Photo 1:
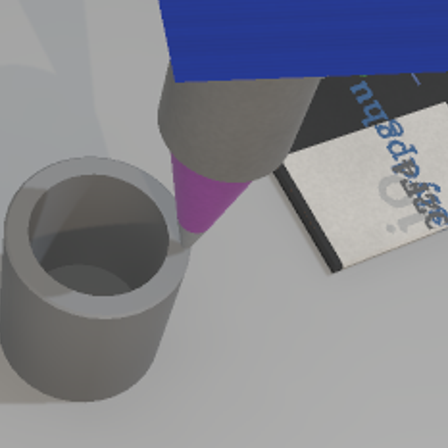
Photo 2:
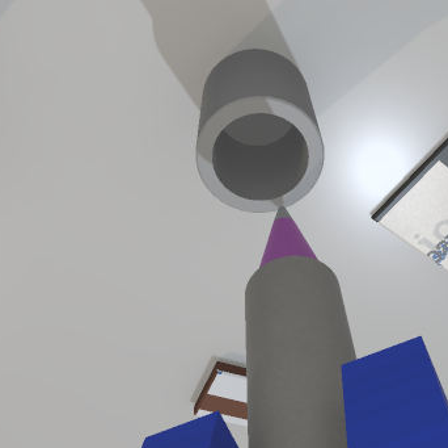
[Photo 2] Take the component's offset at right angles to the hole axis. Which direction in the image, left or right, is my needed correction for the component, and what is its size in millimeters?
Left, 3.2 mm

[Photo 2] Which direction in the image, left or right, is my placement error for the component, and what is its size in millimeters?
Right, 3.2 mm

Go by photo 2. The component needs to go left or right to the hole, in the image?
Left

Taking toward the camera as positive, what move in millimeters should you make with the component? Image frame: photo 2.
11.4 mm

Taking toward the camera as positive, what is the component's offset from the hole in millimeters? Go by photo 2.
-11.4 mm

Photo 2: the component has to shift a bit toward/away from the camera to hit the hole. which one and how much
toward, 11.4 mm
